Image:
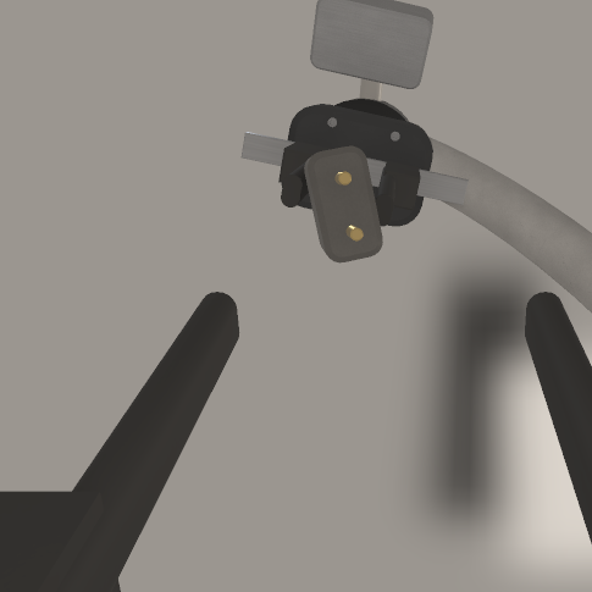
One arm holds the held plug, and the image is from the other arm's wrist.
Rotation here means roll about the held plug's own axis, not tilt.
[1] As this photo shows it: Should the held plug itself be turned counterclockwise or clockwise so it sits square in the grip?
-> Clockwise
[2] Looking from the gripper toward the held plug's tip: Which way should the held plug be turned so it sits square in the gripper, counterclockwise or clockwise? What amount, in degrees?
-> 23° counterclockwise
